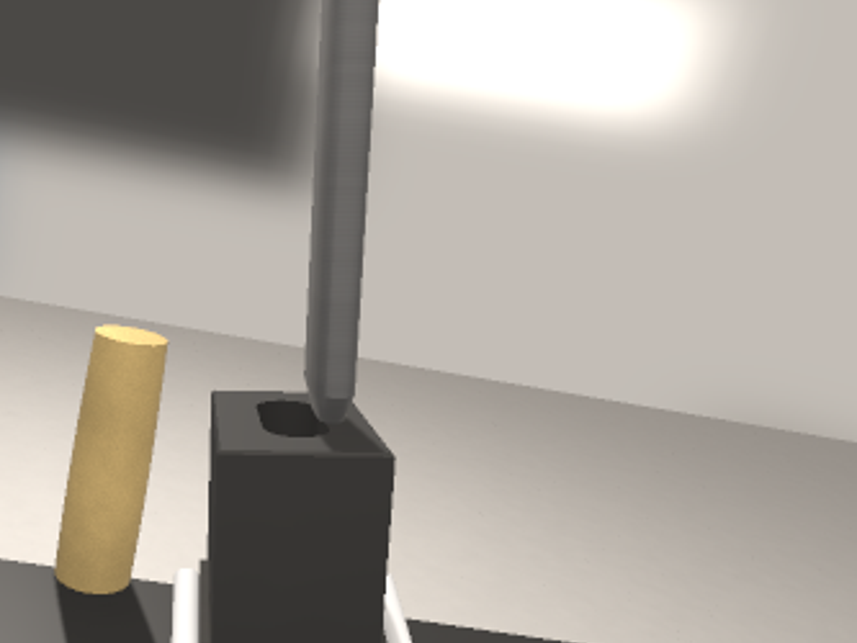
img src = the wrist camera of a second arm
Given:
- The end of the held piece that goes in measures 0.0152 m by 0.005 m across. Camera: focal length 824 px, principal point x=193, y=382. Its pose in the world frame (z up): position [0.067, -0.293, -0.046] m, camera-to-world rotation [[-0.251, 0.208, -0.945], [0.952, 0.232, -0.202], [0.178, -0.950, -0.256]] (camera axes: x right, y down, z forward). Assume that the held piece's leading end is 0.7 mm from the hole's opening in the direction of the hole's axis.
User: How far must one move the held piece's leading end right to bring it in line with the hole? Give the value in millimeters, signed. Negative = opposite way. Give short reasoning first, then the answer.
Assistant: Leading end at x=326, y=414, hole at x=291, y=417
Gap along the axis ≈ 0.7 mm
Pushed straight in, it lands at x=326, y=419
Its miss has a component of 35.4 px right
Scale that way ≈ 7.63 px/mm
Offset = 35.4 / 7.63 = 4.6 mm
So: -4.6

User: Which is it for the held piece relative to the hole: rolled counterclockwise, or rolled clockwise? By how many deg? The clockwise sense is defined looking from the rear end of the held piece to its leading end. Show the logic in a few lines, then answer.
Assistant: Across its leading end, its midline runs from x=315, y=413 to x=337, y=414
Matched to the hole, that would run from x=315, y=413 to x=337, y=414
So it's rolled about 0°
So: 0°

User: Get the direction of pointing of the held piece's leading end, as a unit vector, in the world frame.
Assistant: [0.00, 0.17, -0.99]

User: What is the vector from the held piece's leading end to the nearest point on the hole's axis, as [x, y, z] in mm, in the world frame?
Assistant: [0.4, -4.6, -0.8]

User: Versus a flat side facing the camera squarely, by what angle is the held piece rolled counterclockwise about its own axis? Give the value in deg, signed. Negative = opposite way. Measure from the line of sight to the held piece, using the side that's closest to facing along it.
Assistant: +10

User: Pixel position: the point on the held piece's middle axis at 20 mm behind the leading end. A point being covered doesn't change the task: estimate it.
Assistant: x=334, y=261

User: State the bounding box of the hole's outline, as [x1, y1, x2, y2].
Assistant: [256, 400, 328, 437]

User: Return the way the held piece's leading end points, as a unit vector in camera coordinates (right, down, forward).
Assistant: [-0.02, 0.98, 0.22]
